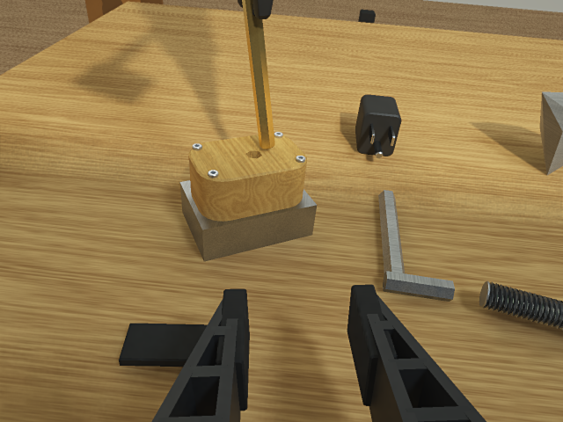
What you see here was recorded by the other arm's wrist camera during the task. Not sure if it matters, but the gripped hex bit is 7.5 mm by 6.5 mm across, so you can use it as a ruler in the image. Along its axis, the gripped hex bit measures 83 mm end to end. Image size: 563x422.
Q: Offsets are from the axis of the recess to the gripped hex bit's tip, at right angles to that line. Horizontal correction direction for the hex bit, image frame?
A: left
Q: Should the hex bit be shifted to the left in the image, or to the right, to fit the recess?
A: It should be shifted to the left.
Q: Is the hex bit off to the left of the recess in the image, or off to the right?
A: It's off to the right.
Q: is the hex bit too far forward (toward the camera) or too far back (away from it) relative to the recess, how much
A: too far back, 3 mm
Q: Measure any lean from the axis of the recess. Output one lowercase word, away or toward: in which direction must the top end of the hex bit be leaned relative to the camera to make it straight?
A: toward
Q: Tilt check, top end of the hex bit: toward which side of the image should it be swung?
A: Right
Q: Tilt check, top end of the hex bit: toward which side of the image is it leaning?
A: Left
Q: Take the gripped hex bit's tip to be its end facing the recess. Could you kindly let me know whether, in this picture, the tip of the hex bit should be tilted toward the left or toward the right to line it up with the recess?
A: The tip should be tilted toward the left.
